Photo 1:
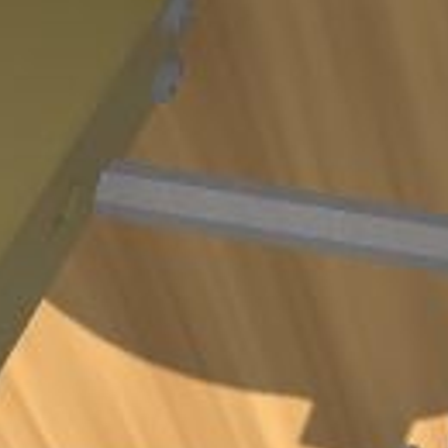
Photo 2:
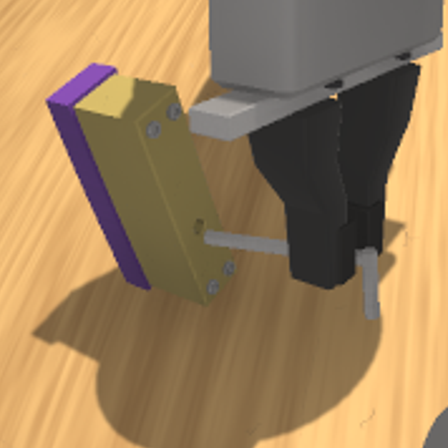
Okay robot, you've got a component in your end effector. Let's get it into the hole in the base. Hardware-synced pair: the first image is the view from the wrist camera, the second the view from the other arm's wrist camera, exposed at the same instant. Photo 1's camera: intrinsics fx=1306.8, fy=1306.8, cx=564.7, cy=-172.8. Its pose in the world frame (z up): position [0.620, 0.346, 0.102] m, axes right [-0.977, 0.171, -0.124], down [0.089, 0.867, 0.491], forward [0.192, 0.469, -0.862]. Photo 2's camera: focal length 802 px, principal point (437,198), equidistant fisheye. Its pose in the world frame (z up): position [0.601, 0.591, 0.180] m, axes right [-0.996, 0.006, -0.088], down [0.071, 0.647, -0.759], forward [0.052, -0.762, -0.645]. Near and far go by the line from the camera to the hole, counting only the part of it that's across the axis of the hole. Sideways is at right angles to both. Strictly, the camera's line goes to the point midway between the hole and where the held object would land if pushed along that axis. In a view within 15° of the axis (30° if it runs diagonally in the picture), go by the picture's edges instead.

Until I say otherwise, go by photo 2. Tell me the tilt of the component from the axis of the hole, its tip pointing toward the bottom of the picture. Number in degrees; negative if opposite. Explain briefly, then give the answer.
Tip at (207,237)
50 mm back along its center line: (360,257)
If it were straight, that would be at (347,281)
The difference has a component of 27.0 px toward the top of the picture
At about 3.63 px/mm, that's 27.0 / 3.63 = 7.4 mm
Its back end leans asin(7.4 / 50) = 9° that way, so its tip points toward the bottom of the picture
Answer: 9

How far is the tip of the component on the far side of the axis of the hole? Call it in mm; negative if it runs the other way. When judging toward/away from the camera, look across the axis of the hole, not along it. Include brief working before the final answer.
Photo 2: tip at (207,237), hole at (199,226)
Photo 1: tip at (102,186), hole at (65,212)
Let g be the gap along the axis, d the offset away from photo 2's camera, and s the offset downward in photo 2
s ≈ 2.3 mm
In photo 2 it looks 3.0 mm out along the axis: 0.79 g + 0.62 d = 3.0
In photo 1 it looks -2.8 mm across the axis (down is positive): -1.0 d = -2.8
Solving: g = 1.6 mm, d = 2.8 mm
Answer: 2.8

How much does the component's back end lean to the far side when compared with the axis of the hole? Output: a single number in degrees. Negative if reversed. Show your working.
If it were straight, the component would be seen about 53° from end-on
It's seen about 59° from end-on
Its back end leans 59 - 53 = 6° to the far side, so its tip points to the near side
Answer: 6

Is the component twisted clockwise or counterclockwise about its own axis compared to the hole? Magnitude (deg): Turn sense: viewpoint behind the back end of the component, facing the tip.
Can't tell exactly from this view: probably between 34° clockwise and 3° counterclockwise. A closer look or another angle would help.
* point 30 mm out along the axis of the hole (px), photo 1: (408,314)
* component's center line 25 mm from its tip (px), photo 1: (386,233)
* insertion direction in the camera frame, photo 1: [-0.95, -0.30, -0.03]
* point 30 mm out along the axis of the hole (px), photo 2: (279,252)
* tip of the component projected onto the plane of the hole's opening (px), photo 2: (203,235)
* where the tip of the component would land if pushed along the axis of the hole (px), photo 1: (84,181)
